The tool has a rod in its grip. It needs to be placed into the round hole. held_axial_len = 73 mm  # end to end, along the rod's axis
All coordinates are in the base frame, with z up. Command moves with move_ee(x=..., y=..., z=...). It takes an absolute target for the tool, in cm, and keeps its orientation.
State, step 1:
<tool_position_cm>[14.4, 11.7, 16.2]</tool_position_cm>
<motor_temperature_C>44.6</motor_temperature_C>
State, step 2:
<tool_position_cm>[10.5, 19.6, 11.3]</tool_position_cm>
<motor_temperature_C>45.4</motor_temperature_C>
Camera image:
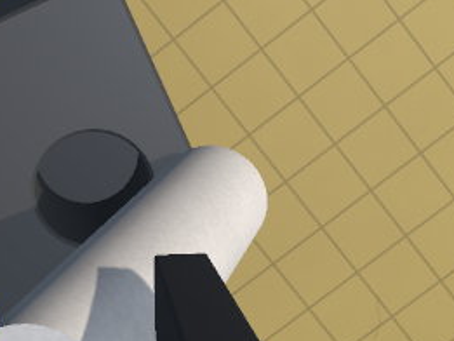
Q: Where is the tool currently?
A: [10.5, 19.6, 11.3]
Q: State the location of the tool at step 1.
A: [14.4, 11.7, 16.2]
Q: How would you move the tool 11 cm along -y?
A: move_ee(x=10.5, y=8.6, z=11.3)
